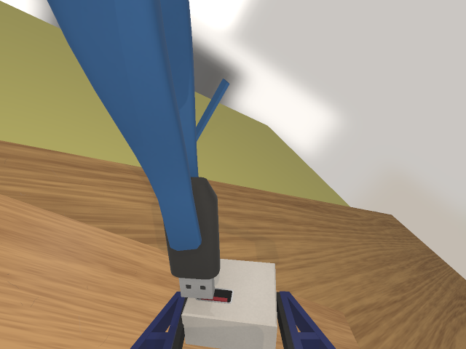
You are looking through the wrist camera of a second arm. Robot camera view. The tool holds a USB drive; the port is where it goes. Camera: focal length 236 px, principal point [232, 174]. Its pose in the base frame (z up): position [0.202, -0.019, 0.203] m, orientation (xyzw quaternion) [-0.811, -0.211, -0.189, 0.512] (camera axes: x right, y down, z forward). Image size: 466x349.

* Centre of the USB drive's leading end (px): [198, 293]
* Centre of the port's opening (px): [214, 294]
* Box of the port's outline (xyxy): [196, 287, 232, 302]
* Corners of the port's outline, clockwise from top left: [200, 287], [232, 290], [230, 302], [196, 298]
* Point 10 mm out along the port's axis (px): [213, 274]
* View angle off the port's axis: 40°
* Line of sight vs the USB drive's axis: 41°
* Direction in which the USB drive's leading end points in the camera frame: [0.01, 0.92, 0.38]
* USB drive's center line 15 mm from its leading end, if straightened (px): [195, 262]
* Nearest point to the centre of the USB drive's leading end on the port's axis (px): [214, 294]
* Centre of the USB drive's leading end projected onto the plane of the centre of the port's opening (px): [198, 293]
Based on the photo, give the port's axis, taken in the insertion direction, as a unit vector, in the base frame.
[0.54, 0.00, -0.84]
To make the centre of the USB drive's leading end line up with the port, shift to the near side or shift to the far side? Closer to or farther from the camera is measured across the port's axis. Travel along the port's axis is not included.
Near side
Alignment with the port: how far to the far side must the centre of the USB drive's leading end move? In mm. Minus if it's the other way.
-2
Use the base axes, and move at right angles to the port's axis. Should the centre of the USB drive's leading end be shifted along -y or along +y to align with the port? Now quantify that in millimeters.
0 mm
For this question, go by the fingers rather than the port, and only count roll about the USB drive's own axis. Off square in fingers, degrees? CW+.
+7°
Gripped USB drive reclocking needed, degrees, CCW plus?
+7°
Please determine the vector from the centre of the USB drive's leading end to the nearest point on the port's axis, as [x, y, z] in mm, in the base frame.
[5.3, 0.4, 3.4]
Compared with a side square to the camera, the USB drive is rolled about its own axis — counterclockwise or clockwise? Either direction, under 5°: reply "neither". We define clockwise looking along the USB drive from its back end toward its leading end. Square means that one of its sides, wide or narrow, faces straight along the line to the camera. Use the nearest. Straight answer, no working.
Clockwise
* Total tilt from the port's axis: 0°
